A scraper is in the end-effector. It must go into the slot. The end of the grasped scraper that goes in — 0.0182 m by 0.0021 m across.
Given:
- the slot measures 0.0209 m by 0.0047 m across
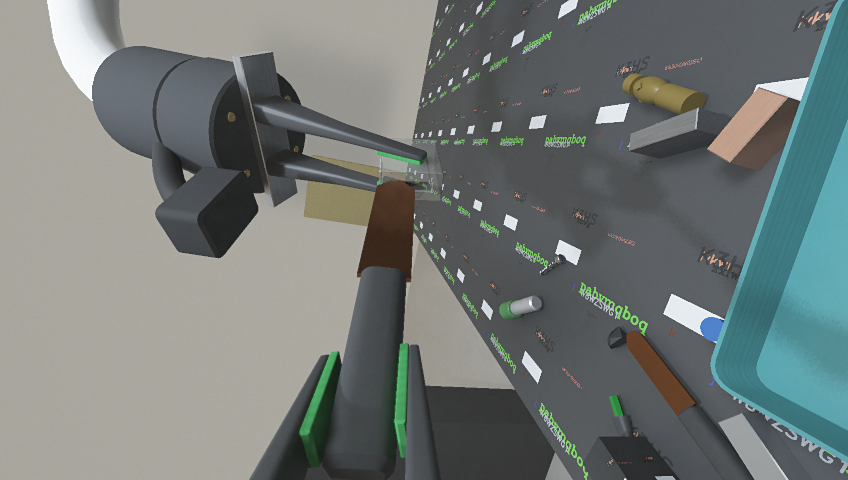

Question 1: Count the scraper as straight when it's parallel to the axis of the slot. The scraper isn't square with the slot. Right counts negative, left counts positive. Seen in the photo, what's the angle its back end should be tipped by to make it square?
-4°

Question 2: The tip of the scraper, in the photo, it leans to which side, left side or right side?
right

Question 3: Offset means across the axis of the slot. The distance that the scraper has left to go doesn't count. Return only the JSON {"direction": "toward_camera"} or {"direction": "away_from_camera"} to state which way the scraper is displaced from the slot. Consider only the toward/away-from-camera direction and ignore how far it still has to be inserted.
{"direction": "toward_camera"}

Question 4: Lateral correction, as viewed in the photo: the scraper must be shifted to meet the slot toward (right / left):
Right

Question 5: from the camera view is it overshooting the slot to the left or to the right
to the left

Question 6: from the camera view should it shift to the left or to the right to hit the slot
to the right

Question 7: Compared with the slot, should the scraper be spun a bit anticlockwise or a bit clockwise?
anticlockwise

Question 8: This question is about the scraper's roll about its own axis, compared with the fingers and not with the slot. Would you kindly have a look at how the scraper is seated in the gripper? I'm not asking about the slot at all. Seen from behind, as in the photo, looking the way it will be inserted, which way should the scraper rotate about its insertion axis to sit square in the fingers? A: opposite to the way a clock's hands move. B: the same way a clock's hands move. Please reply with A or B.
A
